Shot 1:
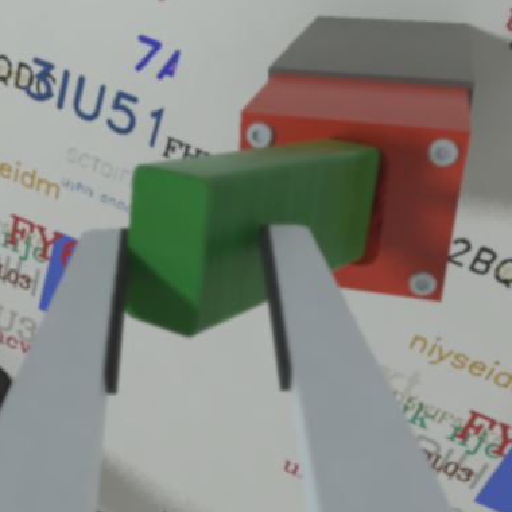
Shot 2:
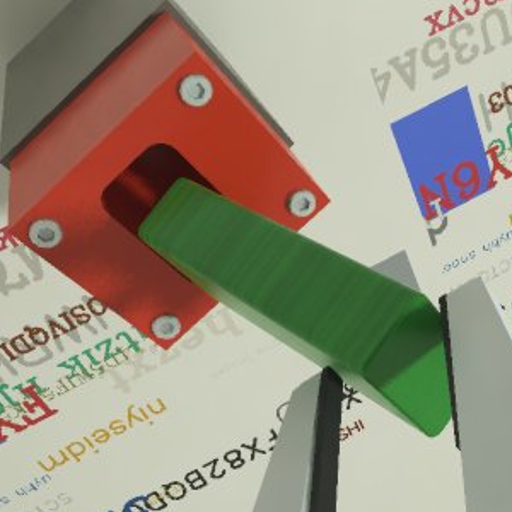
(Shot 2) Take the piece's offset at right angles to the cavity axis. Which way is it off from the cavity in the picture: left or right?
Right
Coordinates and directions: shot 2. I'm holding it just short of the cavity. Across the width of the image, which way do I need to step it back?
To the left.
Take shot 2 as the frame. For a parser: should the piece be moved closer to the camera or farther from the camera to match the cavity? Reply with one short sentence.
It should be moved closer to the camera.
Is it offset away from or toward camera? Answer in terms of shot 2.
Away
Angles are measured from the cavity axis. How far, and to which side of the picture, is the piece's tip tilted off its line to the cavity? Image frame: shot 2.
21° to the left
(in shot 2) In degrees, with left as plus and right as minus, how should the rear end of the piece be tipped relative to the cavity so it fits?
+21°
